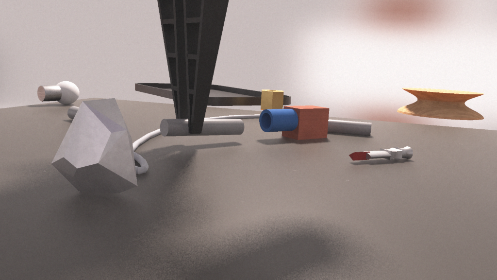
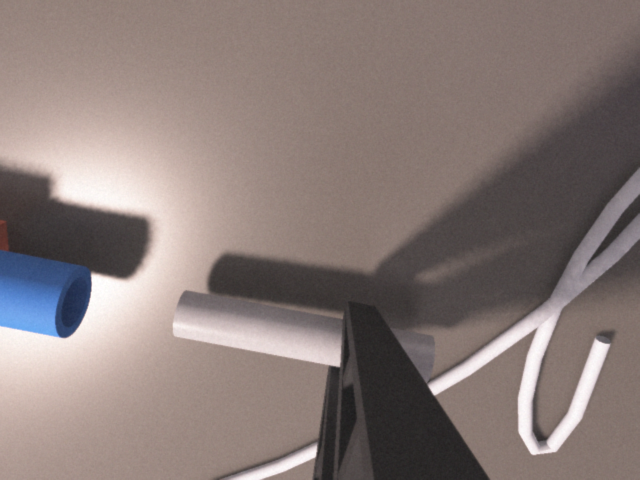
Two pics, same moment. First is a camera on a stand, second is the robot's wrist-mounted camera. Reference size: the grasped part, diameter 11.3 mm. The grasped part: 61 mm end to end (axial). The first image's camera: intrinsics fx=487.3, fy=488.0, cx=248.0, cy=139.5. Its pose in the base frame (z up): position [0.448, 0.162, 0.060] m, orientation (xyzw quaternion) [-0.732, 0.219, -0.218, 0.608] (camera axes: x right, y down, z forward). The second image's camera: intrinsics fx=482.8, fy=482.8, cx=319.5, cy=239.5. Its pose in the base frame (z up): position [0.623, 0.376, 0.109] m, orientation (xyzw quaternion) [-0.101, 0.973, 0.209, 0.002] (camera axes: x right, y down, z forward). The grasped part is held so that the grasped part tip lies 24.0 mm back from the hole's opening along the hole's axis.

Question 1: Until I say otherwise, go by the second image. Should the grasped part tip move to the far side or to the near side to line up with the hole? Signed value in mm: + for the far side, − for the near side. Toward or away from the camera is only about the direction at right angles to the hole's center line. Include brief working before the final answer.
The second image: tip at [181, 313], hole at [74, 302]
The first image: tip at [239, 126], hole at [266, 120]
Let g be the gap along the axis, d the offset away from the second image's camera, and s the offset downward in the second image
s ≈ -2.2 mm
In the second image it looks 23.3 mm out along the axis: 0.92 g + 0.38 d = 23.3
In the first image it looks 3.6 mm across the axis (down is positive): 0.7 d - 0.71 s = 3.6
Solving: g = 24.1 mm, d = 2.9 mm
=> -2.9

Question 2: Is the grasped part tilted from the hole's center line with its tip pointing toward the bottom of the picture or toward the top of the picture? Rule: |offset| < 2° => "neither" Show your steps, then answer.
Tip at [181, 313]
50 mm back along its center line: [384, 350]
If it were straight, that would be at [382, 351]
The difference has a component of 1.5 px toward the top of the picture
At about 4.18 px/mm, that's 1.5 / 4.18 = 0.4 mm
Its back end leans asin(0.4 / 50) = 0° that way
=> neither

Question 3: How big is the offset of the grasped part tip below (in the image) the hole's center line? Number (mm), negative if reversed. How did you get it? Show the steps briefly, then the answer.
Tip at [181, 313], hole at [74, 302]
Gap along the axis ≈ 24.0 mm
Pushed straight in, it lands at [82, 294]
Its miss has a component of 9.4 px toward the top of the picture
Scale that way ≈ 4.32 px/mm
Offset = 9.4 / 4.32 = 2.2 mm
=> -2.2

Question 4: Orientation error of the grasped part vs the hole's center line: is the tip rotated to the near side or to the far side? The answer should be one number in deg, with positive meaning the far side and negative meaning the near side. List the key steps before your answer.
Tip at [181, 313]
50 mm back along its center line: [384, 350]
If it were straight, that would be at [382, 351]
The difference has a component of 2.2 px to the near side
At about 0.85 px/mm, that's 2.2 / 0.85 = 2.6 mm
Its back end leans asin(2.6 / 50) = 3° that way, so its tip points to the far side
=> 3
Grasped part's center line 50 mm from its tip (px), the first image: [178, 127]
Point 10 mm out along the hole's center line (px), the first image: [255, 121]
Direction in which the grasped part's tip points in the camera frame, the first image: [0.78, -0.02, 0.62]
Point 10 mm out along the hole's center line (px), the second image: [117, 310]
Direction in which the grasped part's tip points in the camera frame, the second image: [-0.98, -0.18, 0.01]
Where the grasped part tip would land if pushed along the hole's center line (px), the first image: [265, 125]

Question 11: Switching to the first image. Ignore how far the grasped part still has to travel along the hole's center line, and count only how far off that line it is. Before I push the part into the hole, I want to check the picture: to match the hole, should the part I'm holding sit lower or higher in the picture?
higher

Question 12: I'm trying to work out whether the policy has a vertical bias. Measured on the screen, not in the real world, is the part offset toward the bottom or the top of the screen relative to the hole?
Bottom

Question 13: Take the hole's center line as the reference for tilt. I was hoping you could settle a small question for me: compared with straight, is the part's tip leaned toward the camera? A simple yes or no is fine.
No

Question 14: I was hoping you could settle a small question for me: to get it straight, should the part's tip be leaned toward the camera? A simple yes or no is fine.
Yes
